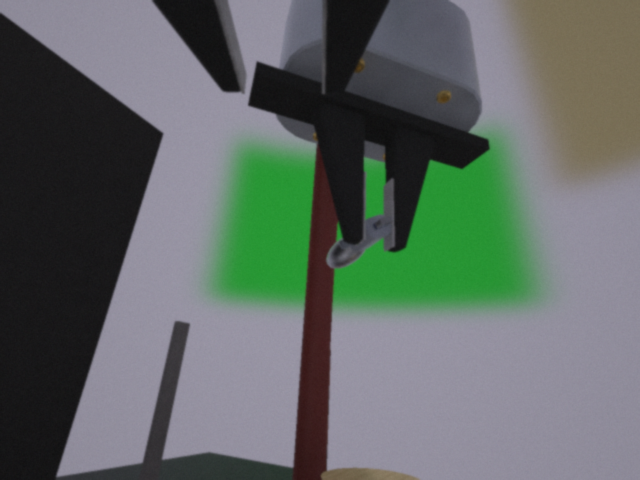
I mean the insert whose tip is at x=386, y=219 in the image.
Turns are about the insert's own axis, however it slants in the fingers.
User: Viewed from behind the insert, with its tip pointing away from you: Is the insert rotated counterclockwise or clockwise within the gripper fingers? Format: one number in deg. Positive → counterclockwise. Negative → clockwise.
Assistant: -29
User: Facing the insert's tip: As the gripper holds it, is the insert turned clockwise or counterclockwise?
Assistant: counterclockwise
